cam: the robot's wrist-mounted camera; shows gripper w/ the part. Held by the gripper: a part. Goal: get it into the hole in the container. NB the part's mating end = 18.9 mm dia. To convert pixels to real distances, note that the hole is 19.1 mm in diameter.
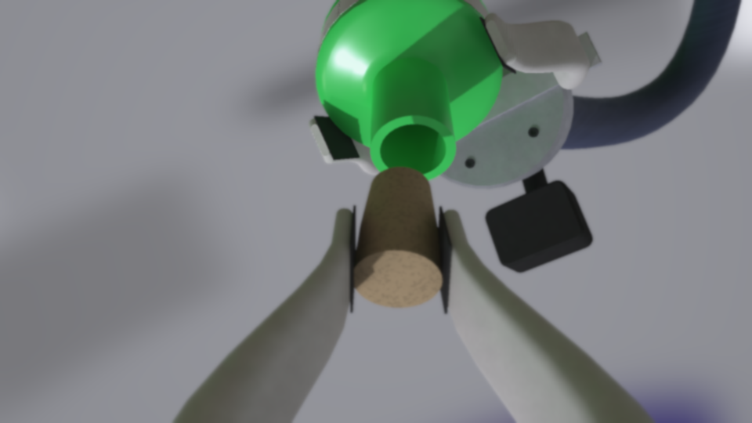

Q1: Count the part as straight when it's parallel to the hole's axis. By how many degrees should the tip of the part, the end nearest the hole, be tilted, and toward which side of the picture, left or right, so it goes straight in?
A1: 3° to the left

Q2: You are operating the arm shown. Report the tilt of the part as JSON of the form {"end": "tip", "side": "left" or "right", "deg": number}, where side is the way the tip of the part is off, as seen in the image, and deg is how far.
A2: {"end": "tip", "side": "right", "deg": 3}

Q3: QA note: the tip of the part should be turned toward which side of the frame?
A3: Left

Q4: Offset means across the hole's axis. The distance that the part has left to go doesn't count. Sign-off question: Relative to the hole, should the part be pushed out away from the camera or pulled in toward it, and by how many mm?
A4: Out away from the camera, 5 mm

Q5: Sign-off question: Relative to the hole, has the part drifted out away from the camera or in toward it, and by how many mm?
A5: In toward the camera, 5 mm

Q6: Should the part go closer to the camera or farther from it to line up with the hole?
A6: Farther

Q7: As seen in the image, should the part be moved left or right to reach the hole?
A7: Right
